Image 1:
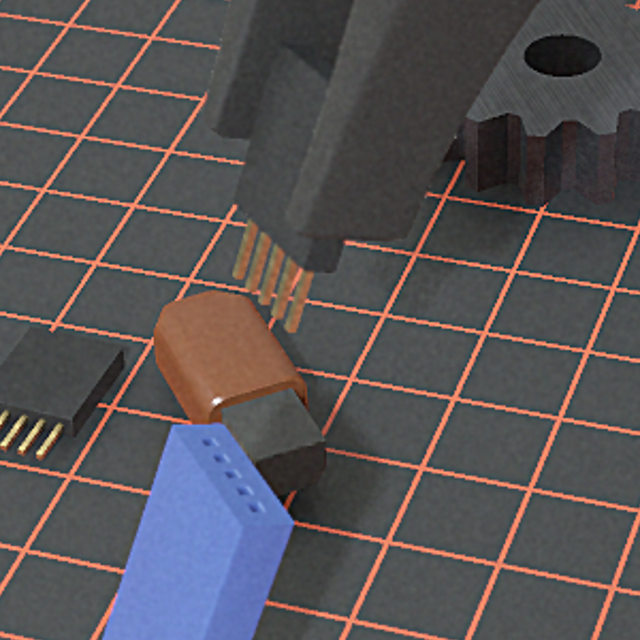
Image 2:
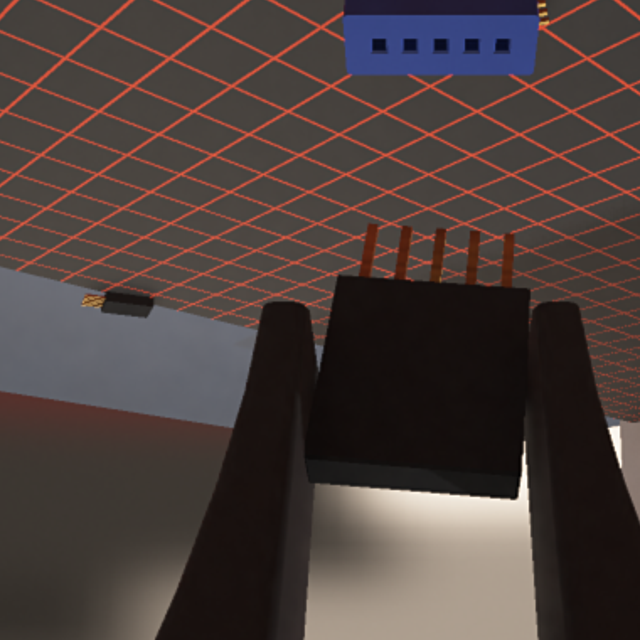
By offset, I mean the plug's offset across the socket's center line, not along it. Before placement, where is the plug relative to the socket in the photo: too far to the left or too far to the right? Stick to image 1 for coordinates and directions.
It's too far to the left.
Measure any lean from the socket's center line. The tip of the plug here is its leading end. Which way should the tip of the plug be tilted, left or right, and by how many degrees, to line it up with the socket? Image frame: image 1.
Left, 2 degrees
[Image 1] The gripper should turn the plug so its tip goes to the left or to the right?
So the tip goes to the left.
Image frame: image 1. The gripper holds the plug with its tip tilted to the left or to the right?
The tip is tilted to the right.
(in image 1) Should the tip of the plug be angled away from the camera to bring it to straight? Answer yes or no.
yes
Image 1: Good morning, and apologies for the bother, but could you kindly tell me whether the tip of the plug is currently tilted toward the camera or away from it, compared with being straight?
Toward
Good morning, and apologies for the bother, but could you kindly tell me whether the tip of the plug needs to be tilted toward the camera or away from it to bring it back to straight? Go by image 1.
Away
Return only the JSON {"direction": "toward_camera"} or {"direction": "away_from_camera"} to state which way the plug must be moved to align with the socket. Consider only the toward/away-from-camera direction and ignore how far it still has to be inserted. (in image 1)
{"direction": "away_from_camera"}
